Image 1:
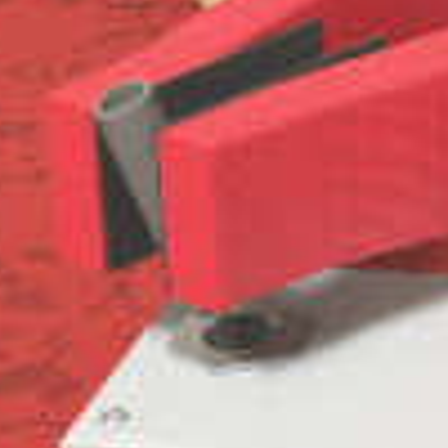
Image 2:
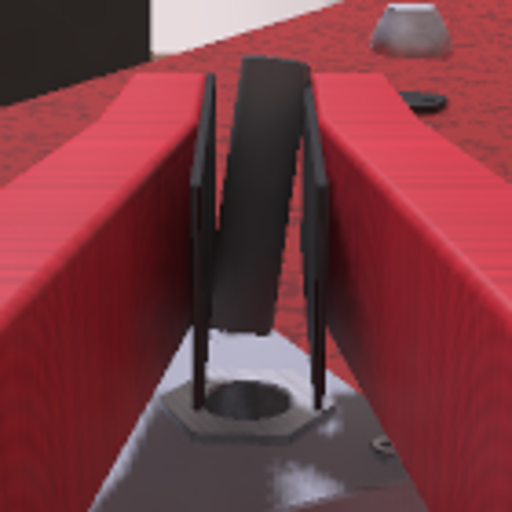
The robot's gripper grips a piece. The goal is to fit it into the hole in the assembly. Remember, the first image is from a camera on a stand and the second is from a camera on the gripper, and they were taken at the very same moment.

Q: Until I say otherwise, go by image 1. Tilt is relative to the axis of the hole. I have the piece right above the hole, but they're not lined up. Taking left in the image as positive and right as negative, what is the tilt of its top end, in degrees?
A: 16°
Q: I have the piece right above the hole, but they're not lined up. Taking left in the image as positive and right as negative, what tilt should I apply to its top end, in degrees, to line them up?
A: -16°
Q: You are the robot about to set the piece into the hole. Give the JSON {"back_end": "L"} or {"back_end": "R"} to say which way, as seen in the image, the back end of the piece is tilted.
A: {"back_end": "L"}
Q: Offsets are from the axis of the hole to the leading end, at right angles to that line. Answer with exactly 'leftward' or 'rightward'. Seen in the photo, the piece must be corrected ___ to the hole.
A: rightward
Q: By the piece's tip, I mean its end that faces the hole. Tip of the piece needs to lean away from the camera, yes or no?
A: No
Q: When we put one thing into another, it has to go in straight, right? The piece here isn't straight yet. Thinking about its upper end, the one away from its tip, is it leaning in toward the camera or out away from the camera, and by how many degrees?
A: In toward the camera, 3 degrees.
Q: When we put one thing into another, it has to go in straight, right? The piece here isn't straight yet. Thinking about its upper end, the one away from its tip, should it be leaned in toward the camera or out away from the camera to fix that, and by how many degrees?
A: Out away from the camera, 3 degrees.
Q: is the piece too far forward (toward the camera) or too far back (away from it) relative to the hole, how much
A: too far forward, 3.6 mm
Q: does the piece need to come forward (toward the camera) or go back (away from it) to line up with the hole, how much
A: back, 3.6 mm
